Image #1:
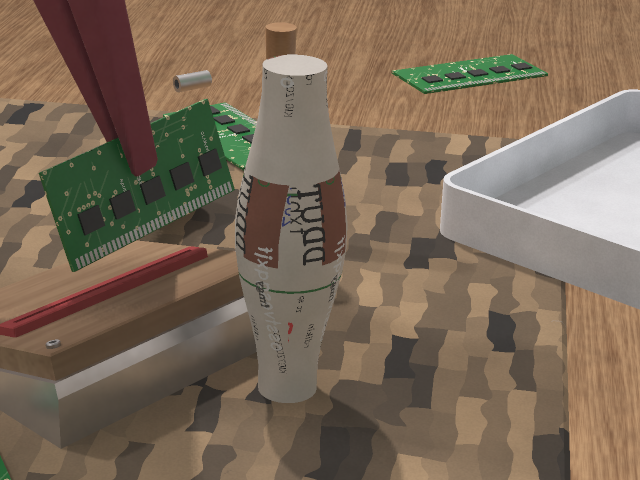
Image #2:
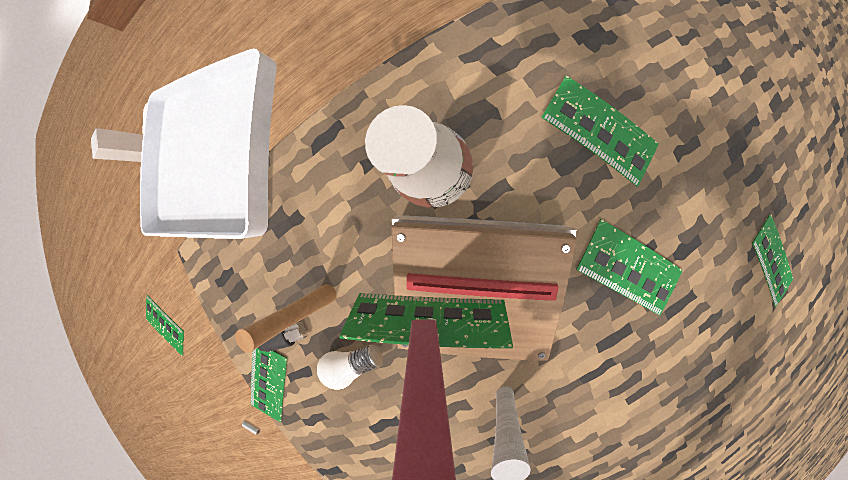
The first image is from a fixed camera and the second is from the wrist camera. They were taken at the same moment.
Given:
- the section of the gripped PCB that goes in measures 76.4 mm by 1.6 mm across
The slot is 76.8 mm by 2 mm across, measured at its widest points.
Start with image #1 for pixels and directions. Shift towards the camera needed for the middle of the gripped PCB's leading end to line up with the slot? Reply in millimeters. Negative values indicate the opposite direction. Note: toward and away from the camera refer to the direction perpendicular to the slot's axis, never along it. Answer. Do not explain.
17

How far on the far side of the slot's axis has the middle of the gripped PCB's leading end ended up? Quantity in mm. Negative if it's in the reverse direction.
17

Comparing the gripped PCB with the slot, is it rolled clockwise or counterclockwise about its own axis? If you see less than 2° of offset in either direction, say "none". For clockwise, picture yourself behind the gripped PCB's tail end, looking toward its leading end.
none

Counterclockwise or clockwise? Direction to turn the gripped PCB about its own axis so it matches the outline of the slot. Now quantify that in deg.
0°

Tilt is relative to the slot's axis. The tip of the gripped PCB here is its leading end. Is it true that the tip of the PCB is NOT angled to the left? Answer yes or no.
yes
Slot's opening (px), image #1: [107, 284]
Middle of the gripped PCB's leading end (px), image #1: [157, 229]
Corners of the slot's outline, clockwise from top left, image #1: [15, 320], [186, 250], [190, 251], [19, 321]
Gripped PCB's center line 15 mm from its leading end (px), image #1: [144, 189]
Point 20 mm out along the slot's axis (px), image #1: [95, 227]
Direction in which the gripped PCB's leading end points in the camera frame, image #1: [0.26, 0.93, 0.27]
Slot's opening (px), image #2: [482, 289]
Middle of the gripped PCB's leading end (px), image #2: [430, 298]
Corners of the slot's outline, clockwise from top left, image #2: [415, 282], [549, 291], [548, 295], [415, 285]
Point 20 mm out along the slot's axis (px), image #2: [481, 309]
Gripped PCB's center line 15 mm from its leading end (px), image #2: [428, 316]
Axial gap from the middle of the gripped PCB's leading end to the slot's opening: 11 mm
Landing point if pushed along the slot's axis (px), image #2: [434, 287]
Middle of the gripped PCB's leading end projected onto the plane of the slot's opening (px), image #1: [163, 259]

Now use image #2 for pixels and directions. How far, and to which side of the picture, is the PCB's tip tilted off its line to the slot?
5° to the left

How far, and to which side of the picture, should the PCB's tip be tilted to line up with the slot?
5° to the right

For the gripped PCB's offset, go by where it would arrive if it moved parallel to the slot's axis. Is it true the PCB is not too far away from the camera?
No

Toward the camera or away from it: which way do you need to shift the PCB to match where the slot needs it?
Toward
